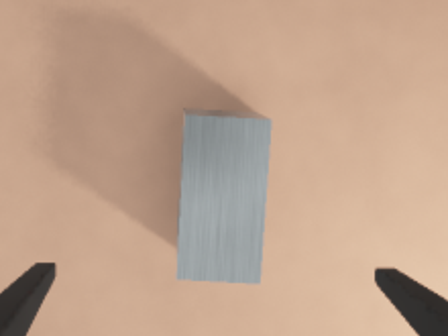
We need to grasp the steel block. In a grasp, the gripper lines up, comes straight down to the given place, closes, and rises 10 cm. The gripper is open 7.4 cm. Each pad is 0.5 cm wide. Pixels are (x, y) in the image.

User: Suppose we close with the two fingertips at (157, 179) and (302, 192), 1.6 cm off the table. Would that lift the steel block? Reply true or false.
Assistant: true
